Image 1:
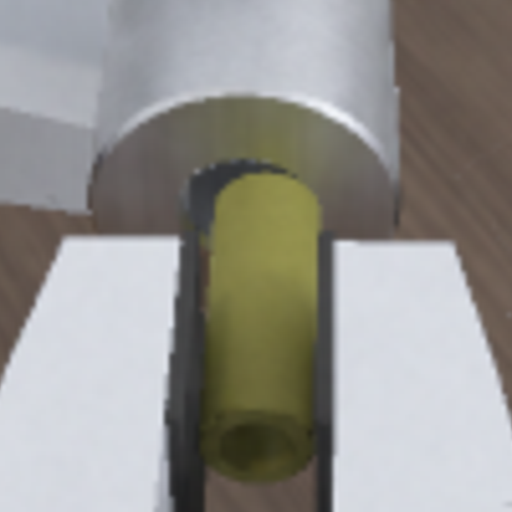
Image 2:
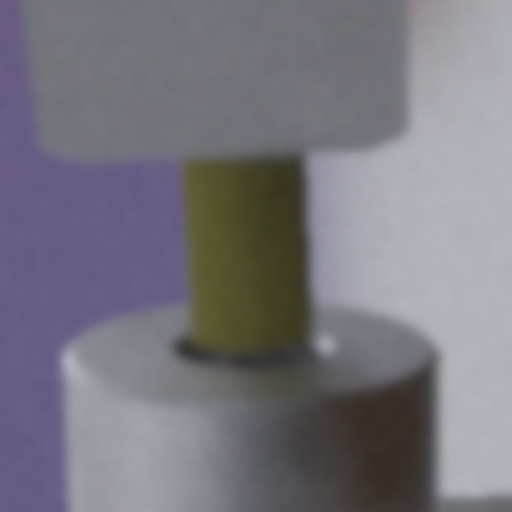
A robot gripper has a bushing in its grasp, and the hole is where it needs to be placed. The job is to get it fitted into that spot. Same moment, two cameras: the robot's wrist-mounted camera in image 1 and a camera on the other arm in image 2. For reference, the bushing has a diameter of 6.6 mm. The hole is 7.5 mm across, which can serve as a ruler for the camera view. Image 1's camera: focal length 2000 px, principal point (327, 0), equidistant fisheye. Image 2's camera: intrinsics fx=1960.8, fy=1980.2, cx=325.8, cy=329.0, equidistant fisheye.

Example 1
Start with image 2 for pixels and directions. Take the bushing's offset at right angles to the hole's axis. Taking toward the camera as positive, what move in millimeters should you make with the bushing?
1.4 mm
